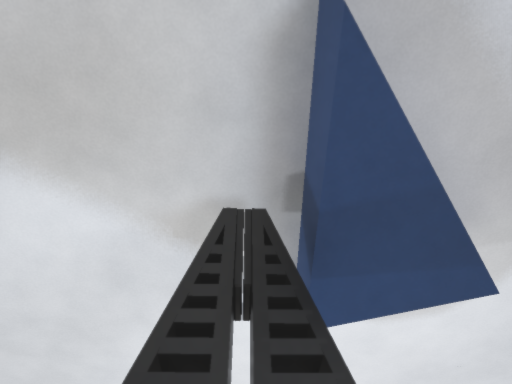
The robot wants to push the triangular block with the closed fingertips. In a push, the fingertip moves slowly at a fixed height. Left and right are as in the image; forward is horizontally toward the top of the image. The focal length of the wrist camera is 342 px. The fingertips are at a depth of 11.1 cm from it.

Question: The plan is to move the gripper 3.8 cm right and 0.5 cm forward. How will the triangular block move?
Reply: It slides along with almost no turn.

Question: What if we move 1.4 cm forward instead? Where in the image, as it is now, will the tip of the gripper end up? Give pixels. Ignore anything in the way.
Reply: (243, 192)
